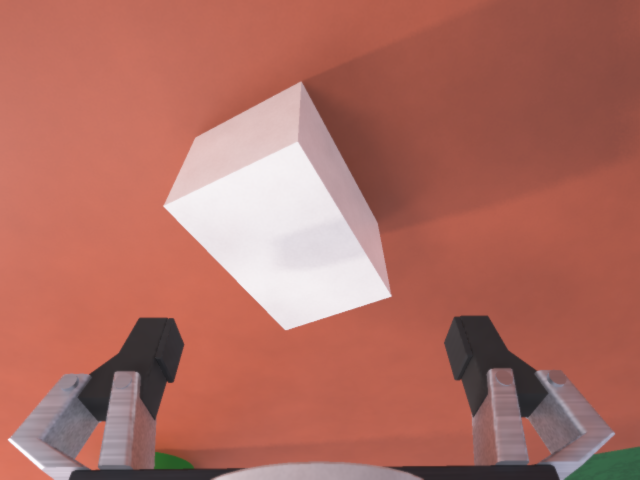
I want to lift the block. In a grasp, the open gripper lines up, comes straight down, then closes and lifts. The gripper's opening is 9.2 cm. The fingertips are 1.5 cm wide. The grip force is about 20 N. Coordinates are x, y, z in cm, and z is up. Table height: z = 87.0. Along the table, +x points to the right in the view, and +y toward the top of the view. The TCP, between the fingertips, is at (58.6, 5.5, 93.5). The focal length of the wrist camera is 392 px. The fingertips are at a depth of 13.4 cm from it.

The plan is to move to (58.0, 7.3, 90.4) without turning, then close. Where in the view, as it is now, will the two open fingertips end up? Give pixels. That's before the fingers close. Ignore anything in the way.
(171, 232) and (421, 231)

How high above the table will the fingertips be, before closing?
3.4 cm

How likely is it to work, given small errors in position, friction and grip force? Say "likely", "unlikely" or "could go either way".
likely

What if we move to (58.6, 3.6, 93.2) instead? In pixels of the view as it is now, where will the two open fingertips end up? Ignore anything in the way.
(193, 354) and (436, 352)

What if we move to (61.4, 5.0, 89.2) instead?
(272, 253) and (485, 252)

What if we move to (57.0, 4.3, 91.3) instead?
(162, 304) and (390, 302)
